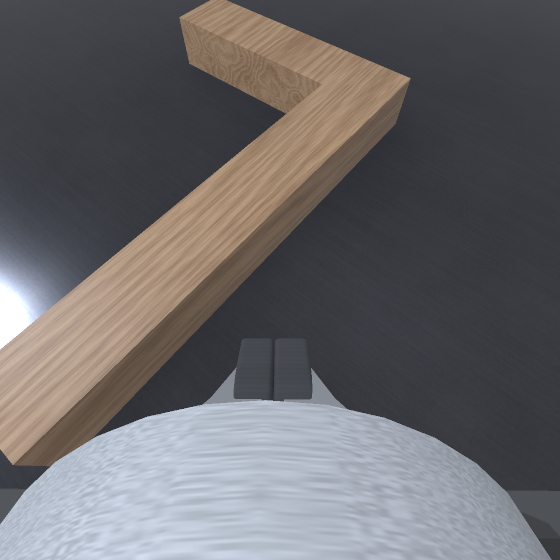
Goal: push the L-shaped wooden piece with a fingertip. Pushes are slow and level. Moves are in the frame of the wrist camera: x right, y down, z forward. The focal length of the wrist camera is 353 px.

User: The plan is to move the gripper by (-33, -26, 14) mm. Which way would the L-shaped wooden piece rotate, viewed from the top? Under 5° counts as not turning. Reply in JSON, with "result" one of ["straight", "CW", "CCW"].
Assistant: {"result": "CW"}
